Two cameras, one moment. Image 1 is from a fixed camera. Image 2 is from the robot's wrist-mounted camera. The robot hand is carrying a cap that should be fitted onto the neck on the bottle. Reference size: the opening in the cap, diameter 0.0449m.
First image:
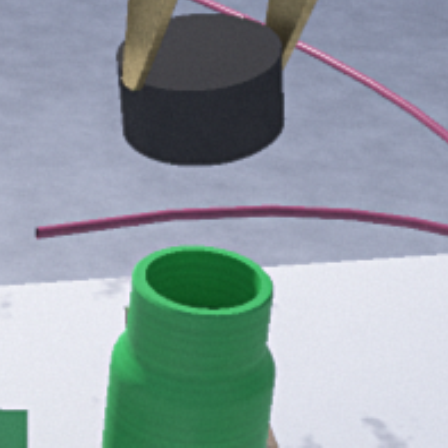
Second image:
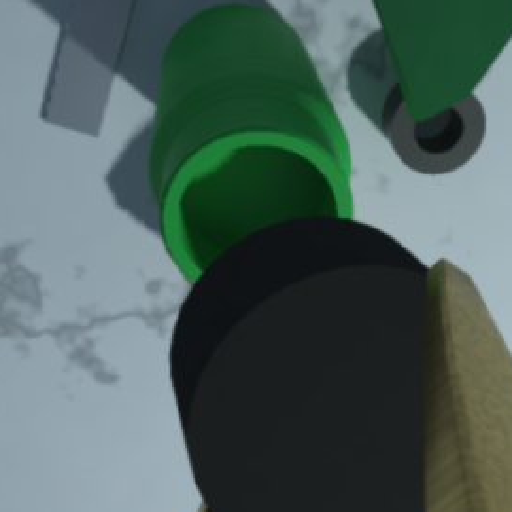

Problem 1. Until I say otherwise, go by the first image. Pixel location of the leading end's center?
(203, 124)
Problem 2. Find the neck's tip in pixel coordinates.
(203, 278)
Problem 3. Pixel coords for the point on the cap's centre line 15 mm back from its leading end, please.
(200, 79)
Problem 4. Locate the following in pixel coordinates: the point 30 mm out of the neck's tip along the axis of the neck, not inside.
(214, 189)
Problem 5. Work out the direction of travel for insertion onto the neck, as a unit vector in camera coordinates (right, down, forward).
[-0.11, 0.95, 0.28]
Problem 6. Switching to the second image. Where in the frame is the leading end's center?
(310, 349)
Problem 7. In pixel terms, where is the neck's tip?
(258, 220)
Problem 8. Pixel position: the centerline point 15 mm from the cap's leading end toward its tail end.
(334, 390)
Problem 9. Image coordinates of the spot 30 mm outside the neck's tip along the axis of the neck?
(269, 287)
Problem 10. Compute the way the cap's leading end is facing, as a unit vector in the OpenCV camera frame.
[-0.28, -0.30, 0.91]
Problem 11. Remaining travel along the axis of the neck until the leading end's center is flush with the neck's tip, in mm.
49.5 mm
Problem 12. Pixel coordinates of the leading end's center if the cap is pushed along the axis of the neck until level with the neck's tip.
(284, 226)
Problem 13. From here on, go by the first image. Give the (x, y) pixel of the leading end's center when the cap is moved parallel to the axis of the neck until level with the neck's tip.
(186, 272)
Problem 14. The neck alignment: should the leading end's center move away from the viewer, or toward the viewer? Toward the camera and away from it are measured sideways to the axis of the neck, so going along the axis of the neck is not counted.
Toward
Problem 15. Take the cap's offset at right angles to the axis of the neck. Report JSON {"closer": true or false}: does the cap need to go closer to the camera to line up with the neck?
{"closer": true}
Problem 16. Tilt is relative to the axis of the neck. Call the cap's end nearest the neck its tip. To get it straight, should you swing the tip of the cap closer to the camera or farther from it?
closer
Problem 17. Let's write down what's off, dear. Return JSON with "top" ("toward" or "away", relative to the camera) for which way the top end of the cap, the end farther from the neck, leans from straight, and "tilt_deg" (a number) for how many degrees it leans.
{"top": "toward", "tilt_deg": 6.7}
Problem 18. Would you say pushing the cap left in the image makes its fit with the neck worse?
Yes
